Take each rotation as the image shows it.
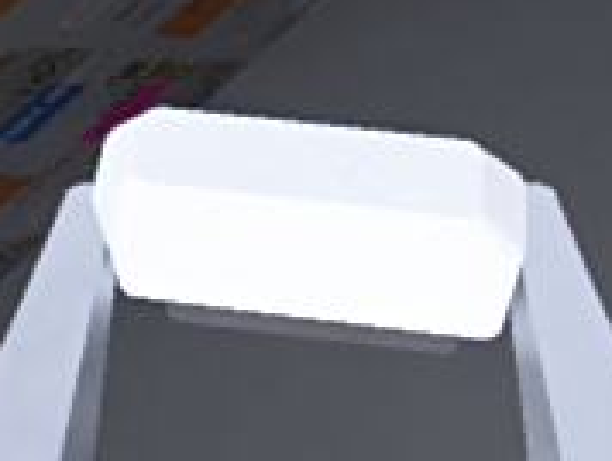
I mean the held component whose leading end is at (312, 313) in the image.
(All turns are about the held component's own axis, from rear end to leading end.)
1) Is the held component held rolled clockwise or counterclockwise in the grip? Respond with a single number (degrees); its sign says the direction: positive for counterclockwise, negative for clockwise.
-6

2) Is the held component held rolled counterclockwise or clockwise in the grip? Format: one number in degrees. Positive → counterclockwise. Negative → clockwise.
-6

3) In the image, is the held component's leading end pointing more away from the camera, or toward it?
Away
